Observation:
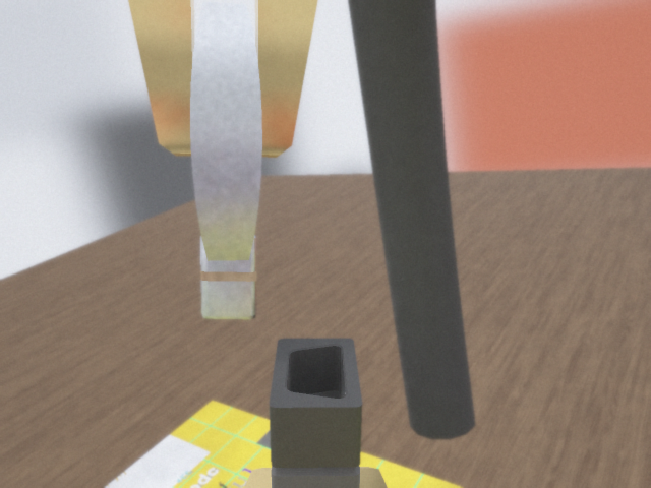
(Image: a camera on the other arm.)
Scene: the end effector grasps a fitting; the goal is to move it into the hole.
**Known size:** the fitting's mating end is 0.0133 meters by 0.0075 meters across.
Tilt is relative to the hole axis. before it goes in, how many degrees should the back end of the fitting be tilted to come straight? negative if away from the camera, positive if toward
+13°
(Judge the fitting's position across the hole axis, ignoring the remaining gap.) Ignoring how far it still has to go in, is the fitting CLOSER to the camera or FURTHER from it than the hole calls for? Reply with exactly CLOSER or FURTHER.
FURTHER
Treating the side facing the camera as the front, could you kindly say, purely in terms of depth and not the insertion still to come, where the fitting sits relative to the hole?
Behind it
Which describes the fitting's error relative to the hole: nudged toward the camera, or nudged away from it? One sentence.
It's nudged away from the camera.
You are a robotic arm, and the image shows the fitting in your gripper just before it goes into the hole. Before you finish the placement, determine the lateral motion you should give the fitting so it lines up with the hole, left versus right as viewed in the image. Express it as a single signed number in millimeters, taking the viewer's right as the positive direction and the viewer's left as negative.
+12.0 mm
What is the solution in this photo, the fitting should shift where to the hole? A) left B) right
B
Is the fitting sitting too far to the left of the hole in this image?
Yes
